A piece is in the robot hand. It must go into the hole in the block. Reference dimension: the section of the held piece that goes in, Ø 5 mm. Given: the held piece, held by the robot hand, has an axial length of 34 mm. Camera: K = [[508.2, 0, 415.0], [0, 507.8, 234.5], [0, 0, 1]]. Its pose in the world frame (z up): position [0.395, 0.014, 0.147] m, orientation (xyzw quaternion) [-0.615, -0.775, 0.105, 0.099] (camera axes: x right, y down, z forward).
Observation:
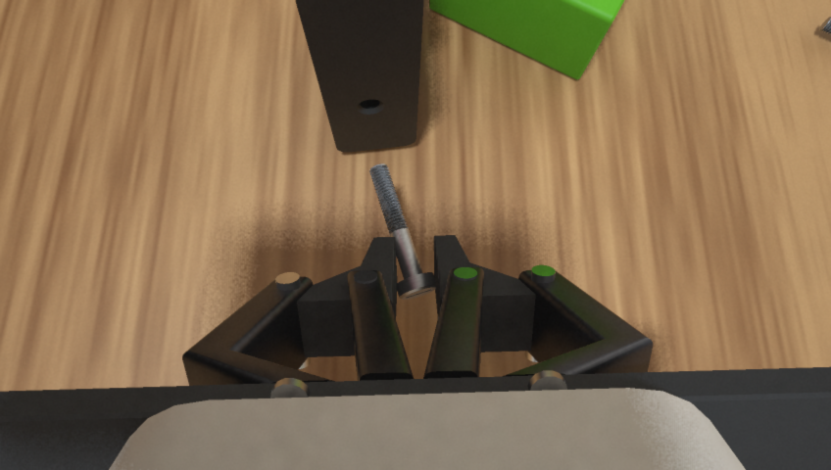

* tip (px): (378,168)
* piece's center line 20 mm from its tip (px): (401,240)
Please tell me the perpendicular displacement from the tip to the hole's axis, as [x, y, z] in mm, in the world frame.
[0.0, 0.0, 0.7]
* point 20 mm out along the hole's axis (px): (379,177)
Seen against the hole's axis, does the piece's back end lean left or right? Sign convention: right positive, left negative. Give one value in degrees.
10.0
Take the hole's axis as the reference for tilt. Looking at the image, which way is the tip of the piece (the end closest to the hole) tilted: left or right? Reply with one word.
left
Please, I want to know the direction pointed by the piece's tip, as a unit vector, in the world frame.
[-0.86, -0.51, -0.01]
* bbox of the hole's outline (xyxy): [360, 101, 380, 112]
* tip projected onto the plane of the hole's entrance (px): (370,108)
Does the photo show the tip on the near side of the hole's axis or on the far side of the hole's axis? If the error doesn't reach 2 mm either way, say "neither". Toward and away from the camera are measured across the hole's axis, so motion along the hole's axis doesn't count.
neither
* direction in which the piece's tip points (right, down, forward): [-0.30, -0.91, 0.28]
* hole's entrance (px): (370,107)
